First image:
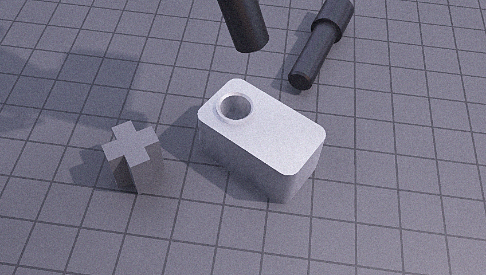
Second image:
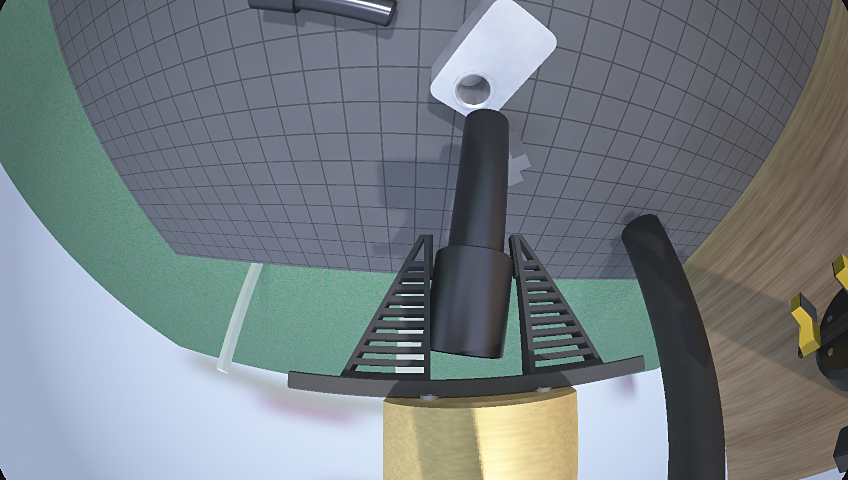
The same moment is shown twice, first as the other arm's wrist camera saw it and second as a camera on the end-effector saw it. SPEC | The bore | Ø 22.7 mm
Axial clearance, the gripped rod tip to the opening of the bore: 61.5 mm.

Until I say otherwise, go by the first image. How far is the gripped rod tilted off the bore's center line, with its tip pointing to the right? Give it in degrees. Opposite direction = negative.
+19

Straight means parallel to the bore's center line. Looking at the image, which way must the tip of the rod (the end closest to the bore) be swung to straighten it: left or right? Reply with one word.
left

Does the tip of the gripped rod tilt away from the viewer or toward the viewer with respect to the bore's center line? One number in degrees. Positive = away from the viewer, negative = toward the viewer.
-9

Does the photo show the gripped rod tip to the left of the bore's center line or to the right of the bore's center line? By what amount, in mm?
right, 9.0 mm

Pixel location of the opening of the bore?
x=235, y=105

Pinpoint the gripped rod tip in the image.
x=252, y=44

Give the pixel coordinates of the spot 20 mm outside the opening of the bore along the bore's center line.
x=236, y=87

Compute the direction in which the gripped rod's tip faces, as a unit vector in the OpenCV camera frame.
[0.29, 0.67, 0.68]

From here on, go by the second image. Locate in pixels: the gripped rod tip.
x=486, y=121

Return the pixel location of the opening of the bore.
x=474, y=91

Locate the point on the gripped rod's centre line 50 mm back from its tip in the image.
x=479, y=213

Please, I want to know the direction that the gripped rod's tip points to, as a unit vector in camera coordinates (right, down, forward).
[0.16, -0.93, 0.32]

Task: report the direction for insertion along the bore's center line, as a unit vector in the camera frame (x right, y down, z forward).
[0.04, -0.77, 0.63]

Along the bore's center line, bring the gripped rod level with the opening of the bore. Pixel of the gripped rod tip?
x=474, y=79

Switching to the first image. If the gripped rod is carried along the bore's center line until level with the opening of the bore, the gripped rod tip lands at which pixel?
x=248, y=106
